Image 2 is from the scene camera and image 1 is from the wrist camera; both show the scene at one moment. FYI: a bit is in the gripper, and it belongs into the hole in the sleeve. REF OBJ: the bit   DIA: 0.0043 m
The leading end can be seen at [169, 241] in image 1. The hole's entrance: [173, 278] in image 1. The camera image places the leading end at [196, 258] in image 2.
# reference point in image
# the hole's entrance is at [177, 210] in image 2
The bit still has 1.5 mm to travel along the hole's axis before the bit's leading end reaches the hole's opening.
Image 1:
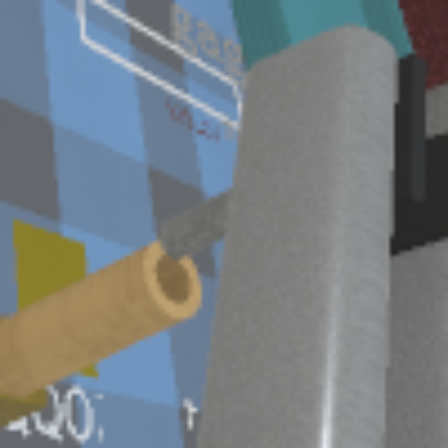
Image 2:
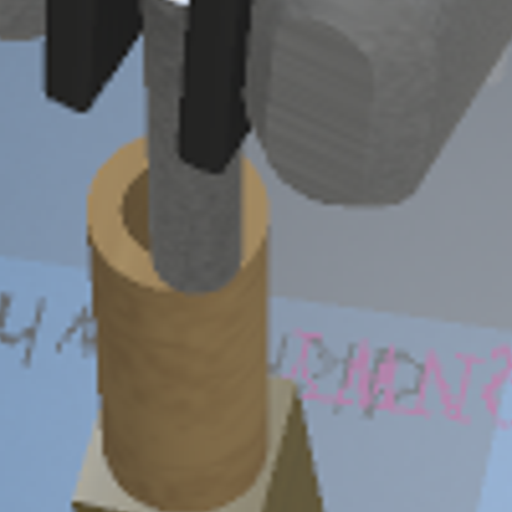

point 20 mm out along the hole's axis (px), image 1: [326, 203]
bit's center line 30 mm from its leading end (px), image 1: [407, 125]
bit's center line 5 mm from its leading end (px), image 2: [195, 203]
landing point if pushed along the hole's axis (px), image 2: [197, 275]
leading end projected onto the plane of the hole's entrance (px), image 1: [158, 247]
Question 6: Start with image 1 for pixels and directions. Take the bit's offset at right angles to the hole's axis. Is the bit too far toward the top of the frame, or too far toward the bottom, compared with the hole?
Too far toward the top
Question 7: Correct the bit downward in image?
Yes
